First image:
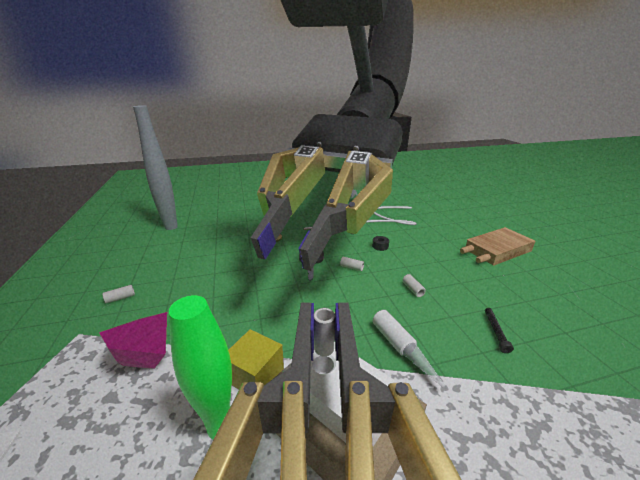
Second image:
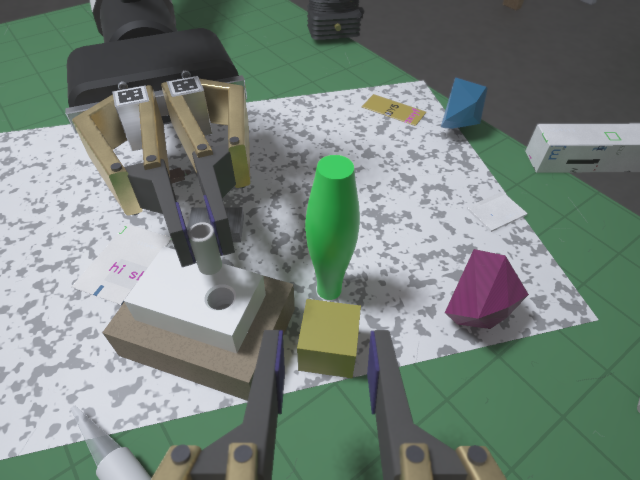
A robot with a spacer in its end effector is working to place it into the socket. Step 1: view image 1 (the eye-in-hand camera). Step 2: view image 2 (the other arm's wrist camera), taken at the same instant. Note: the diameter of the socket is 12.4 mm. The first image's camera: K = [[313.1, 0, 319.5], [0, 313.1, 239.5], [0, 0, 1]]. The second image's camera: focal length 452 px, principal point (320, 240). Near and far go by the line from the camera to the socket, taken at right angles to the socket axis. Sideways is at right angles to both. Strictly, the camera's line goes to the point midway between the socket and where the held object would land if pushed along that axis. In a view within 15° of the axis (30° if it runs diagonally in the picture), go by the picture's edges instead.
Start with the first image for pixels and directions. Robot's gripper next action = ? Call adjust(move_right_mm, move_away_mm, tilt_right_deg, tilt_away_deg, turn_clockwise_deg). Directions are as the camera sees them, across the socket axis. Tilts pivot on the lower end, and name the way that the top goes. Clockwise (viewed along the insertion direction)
adjust(-0.5, 5.4, 0, 0, 0)
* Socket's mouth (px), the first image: (323, 363)
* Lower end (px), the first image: (324, 348)
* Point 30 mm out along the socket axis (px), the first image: (323, 323)
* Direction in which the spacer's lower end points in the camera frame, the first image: [0.00, 0.87, 0.49]
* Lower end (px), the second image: (210, 265)
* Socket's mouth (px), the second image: (220, 297)
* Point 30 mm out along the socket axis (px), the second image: (209, 257)
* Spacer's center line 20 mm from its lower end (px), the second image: (201, 235)
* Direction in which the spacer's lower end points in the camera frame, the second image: [-0.01, 0.65, 0.76]
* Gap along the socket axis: 18 mm
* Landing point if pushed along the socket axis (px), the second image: (216, 288)
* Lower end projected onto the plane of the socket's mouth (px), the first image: (323, 371)
